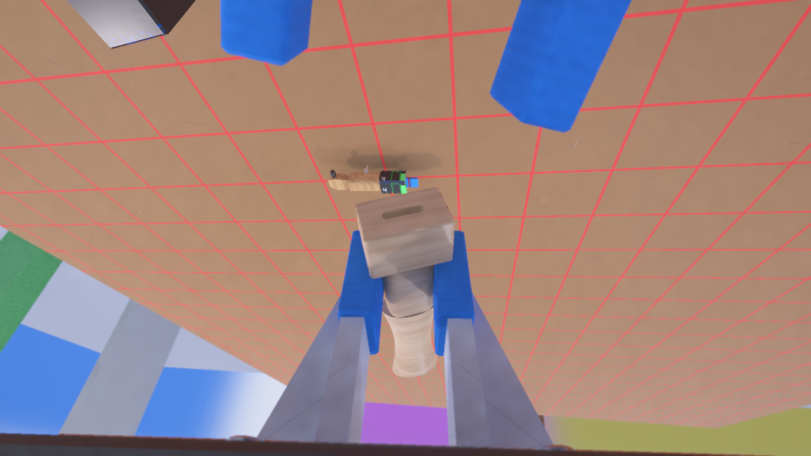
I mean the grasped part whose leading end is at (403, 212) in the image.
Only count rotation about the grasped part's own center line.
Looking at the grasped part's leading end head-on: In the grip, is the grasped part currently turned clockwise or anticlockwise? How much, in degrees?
16° anticlockwise
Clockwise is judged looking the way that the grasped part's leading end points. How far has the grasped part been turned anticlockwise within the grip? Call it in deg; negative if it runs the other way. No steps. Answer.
-16
